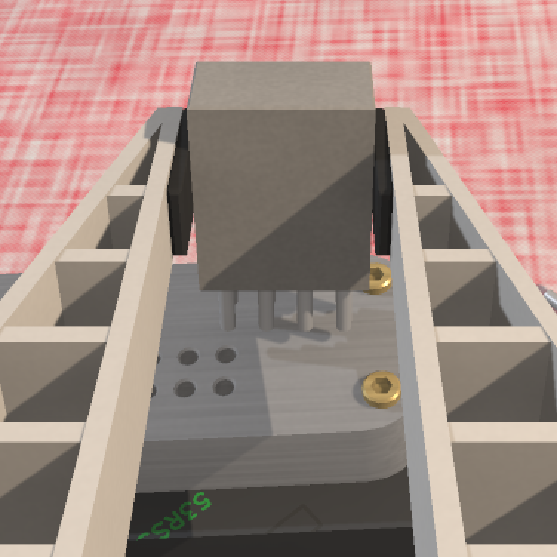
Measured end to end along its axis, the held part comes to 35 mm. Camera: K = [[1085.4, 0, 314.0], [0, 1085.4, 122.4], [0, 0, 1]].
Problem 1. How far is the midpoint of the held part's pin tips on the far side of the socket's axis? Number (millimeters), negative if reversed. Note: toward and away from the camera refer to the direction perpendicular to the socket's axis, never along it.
3.1

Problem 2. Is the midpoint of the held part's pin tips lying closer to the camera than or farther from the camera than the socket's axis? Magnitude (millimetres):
3.1 mm farther

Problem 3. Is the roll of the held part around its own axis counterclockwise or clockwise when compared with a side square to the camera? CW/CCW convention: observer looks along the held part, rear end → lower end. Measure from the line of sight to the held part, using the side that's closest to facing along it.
Clockwise

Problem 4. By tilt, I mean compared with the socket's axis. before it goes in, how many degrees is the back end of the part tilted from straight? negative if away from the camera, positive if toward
-7.5°

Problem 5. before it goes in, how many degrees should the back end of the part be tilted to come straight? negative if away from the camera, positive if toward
+7.5°

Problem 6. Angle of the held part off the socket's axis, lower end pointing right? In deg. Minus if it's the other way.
-6.2

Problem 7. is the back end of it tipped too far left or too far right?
right

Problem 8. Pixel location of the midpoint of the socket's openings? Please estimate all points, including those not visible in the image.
(168, 372)

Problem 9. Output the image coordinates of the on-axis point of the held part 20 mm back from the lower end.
(284, 191)

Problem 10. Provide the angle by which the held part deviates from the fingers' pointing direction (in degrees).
90.0

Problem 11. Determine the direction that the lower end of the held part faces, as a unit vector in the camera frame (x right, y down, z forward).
[0.00, 0.85, 0.52]

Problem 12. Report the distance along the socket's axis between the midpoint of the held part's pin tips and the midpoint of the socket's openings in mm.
2.9 mm

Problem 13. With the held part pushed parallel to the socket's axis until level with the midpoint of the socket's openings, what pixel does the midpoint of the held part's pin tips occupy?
(288, 327)
